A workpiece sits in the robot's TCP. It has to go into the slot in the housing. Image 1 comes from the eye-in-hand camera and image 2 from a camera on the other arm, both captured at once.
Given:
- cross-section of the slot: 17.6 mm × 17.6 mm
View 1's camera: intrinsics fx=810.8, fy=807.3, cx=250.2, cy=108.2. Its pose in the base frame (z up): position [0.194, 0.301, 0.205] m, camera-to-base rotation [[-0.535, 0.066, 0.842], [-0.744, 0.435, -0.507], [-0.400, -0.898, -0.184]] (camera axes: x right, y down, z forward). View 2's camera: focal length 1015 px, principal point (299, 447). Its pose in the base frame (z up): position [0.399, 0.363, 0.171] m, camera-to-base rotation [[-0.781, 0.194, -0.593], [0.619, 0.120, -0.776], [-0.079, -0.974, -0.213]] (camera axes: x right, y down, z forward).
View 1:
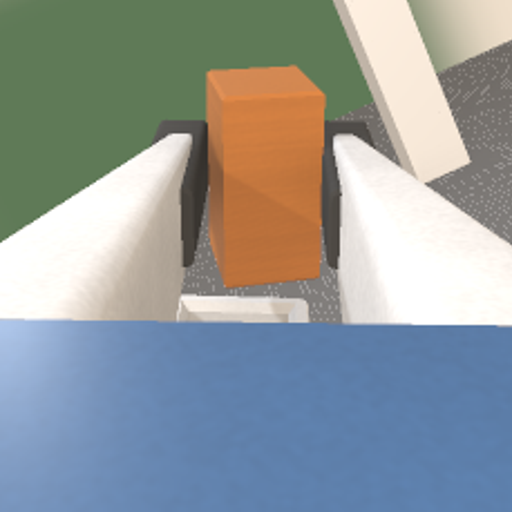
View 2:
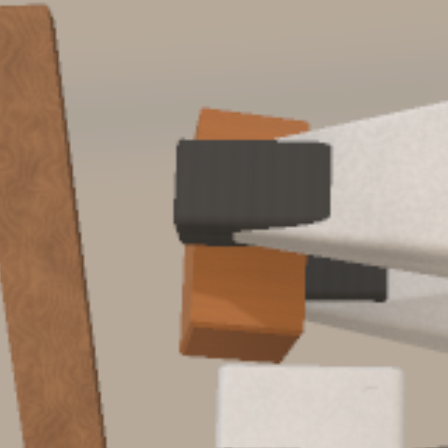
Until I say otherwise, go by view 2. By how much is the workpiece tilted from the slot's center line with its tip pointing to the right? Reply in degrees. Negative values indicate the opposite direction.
0

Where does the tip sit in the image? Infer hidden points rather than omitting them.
(239, 346)

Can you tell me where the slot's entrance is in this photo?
(311, 390)

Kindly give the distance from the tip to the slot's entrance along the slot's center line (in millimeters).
7.6

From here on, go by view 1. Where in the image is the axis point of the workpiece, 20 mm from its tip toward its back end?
(262, 156)

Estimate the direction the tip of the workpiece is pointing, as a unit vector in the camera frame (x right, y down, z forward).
[0.00, 0.95, 0.31]

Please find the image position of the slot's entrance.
(236, 334)

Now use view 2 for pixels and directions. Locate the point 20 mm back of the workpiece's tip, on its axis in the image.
(243, 219)

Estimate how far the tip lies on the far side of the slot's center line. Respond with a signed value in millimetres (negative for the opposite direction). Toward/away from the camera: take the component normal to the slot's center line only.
4.5

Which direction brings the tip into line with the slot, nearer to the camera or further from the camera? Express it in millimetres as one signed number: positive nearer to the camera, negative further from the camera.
4.5

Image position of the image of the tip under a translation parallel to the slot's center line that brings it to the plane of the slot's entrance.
(237, 396)

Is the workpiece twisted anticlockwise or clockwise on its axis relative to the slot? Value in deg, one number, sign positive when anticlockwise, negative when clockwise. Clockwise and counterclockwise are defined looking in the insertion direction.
13

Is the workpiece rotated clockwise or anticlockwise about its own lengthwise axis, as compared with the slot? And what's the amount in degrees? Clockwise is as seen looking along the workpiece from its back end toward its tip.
13 degrees anticlockwise

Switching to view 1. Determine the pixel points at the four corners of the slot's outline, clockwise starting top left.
(188, 304), (288, 307), (290, 369), (177, 365)

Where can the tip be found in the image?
(262, 262)

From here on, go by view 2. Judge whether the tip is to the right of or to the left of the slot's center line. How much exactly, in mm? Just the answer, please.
10.7 mm left

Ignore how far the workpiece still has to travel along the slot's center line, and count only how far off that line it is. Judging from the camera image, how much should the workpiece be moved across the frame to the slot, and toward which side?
10.7 mm toward the right

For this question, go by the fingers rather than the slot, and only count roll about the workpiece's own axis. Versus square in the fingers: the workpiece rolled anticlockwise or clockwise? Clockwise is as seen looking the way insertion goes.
anticlockwise

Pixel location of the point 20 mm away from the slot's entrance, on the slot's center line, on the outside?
(314, 258)

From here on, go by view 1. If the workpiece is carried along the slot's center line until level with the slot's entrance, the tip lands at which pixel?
(261, 300)

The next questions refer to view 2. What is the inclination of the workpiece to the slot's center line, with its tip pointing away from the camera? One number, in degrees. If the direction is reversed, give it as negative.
1

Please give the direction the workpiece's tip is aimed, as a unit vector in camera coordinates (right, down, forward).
[-0.02, 0.98, -0.20]

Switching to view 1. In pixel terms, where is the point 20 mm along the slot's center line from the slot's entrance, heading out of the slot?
(237, 225)
